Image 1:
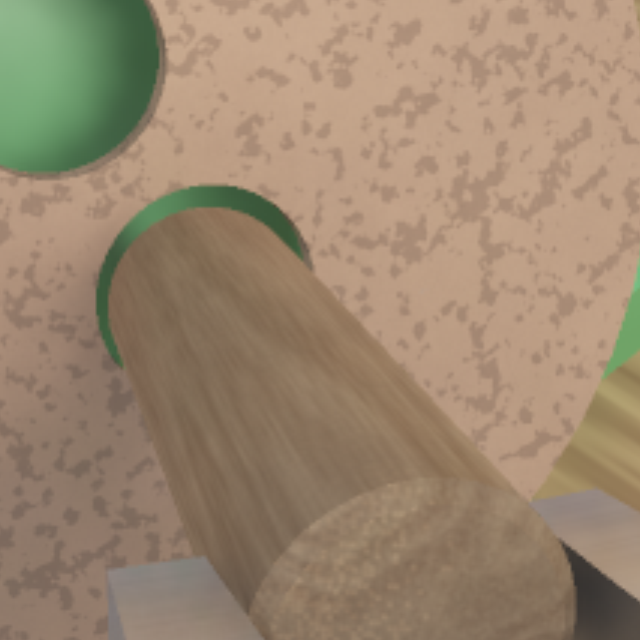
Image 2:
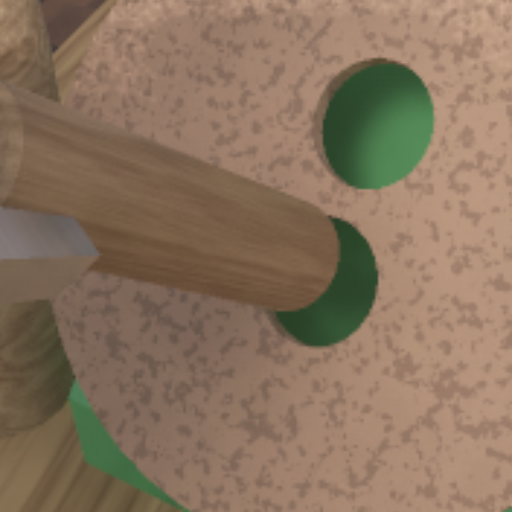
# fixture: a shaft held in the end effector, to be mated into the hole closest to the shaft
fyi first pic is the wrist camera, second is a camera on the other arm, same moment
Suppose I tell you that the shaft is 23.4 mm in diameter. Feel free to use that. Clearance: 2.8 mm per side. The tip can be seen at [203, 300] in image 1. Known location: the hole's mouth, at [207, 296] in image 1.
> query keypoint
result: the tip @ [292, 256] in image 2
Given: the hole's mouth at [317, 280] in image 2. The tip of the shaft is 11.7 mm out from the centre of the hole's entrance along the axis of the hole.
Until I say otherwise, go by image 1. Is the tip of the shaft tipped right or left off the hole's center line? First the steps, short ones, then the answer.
Tip at [203, 300]
50 mm back along its center line: [291, 441]
If it were straight, that would be at [331, 441]
The difference has a component of 39.8 px left
At about 10.56 px/mm, that's 39.8 / 10.56 = 3.8 mm
Its tail end leans asin(3.8 / 50) = 4° that way, so its tip points right
Final answer: Right
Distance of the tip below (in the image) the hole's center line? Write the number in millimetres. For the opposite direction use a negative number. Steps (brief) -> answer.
Tip at [203, 300], hole at [207, 296]
Gap along the axis ≈ 11.7 mm
Pushed straight in, it lands at [182, 277]
Its miss has a component of 19.5 px up in the image
Scale that way ≈ 7.63 px/mm
Offset = 19.5 / 7.63 = 2.6 mm
Final answer: -2.6
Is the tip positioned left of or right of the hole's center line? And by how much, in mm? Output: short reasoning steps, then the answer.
Tip at [203, 300], hole at [207, 296]
Gap along the axis ≈ 11.7 mm
Pushed straight in, it lands at [182, 277]
Its miss has a component of 25.9 px left
Scale that way ≈ 7.62 px/mm
Offset = 25.9 / 7.62 = 3.4 mm
Final answer: Left, 3.4 mm
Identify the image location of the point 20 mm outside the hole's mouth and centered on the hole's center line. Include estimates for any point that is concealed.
[247, 339]
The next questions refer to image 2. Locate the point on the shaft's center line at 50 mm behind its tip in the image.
[140, 210]
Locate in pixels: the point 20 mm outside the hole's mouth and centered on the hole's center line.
[271, 273]
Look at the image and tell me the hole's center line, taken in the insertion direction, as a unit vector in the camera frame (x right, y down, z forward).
[0.34, 0.10, 0.93]
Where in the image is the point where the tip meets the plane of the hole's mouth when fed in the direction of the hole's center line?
[318, 261]
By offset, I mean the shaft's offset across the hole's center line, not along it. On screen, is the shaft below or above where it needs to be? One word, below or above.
above
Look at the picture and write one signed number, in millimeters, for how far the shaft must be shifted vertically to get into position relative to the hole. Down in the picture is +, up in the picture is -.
+4.2 mm
